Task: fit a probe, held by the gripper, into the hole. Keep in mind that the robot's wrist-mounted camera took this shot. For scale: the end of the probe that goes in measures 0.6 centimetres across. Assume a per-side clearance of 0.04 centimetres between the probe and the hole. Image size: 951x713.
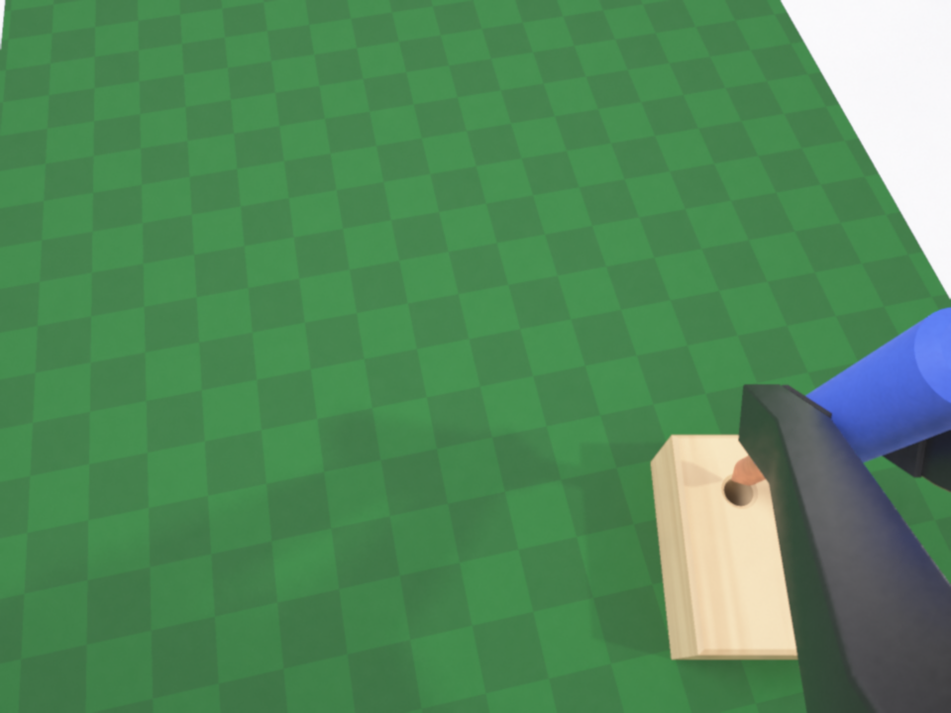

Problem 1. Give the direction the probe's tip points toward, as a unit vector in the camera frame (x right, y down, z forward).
[-0.01, 0.34, 0.94]
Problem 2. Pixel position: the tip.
[733, 479]
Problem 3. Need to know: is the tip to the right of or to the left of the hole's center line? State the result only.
Left
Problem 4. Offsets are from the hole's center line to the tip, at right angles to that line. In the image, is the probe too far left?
Yes
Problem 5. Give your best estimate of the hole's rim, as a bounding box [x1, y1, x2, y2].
[724, 476, 754, 505]
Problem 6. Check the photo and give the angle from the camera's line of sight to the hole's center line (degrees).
24°
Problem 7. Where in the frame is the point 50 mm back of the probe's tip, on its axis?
[840, 424]
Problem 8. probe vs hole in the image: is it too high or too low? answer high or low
high
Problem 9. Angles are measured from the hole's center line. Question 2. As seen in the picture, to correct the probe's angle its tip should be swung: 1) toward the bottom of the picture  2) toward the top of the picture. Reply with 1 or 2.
1
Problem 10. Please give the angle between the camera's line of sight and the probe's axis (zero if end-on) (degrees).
23°
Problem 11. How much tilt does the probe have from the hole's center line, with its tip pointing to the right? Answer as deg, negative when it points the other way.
-1
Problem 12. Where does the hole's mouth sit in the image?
[739, 491]
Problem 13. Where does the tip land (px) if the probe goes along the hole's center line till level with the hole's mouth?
[729, 482]
